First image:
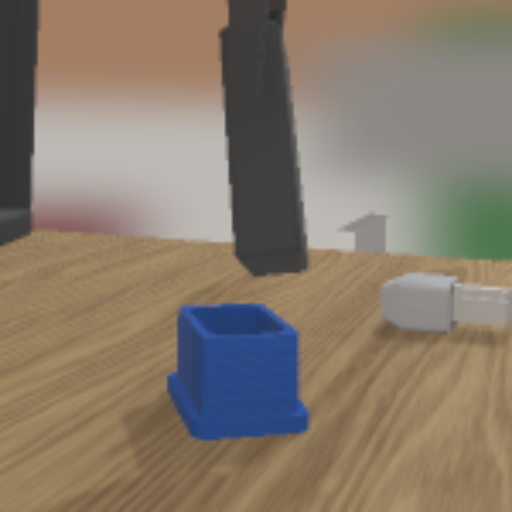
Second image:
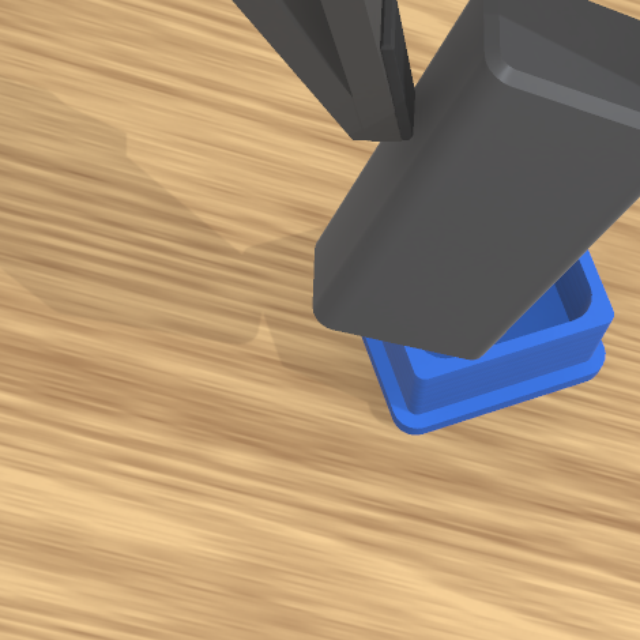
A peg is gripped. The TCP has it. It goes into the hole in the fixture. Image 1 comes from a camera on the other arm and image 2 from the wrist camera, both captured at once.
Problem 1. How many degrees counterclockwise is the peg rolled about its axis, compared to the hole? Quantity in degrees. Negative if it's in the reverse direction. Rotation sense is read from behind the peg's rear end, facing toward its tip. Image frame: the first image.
-22.0
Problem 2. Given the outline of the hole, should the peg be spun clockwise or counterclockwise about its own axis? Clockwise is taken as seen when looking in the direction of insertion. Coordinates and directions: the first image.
counterclockwise
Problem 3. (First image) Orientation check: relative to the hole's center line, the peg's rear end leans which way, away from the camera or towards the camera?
away
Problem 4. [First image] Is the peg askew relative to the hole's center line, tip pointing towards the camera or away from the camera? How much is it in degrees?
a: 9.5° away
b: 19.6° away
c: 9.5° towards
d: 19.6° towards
d
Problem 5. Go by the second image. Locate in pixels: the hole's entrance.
[494, 286]
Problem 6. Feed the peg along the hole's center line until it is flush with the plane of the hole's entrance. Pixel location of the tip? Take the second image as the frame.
[393, 343]
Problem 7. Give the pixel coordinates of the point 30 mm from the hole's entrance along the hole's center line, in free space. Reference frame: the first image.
[237, 170]
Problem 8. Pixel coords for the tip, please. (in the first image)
[274, 265]
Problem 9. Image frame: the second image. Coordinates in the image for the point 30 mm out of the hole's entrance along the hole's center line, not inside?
[529, 171]
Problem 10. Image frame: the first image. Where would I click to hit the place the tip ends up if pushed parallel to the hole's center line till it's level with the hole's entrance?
[273, 337]
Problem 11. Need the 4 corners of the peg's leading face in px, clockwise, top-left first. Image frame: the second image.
[320, 244], [474, 283], [475, 358], [317, 323]
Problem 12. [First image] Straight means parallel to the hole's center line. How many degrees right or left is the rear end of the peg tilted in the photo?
5.4° left.
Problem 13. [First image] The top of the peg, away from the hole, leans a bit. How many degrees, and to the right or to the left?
5.4° to the left
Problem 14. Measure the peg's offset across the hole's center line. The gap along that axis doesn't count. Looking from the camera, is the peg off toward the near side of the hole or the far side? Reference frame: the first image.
Near side
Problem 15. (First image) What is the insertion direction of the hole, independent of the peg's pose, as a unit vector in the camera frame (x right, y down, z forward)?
[-0.02, 1.00, -0.06]
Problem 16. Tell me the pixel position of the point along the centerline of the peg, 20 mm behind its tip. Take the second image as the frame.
[471, 212]
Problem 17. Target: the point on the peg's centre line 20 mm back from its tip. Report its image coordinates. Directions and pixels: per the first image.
[265, 163]
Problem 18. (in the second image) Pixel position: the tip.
[399, 302]
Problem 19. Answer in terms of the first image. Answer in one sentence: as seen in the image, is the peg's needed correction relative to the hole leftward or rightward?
Its needed correction is leftward.
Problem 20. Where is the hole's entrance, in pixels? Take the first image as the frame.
[235, 319]
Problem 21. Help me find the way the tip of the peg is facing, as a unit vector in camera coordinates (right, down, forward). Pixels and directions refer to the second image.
[-0.47, 0.33, 0.82]
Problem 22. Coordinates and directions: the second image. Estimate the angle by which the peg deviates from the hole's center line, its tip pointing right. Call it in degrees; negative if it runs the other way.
-16.9
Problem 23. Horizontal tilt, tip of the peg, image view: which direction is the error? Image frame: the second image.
Left
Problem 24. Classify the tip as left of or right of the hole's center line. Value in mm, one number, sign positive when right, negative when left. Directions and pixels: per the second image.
-11
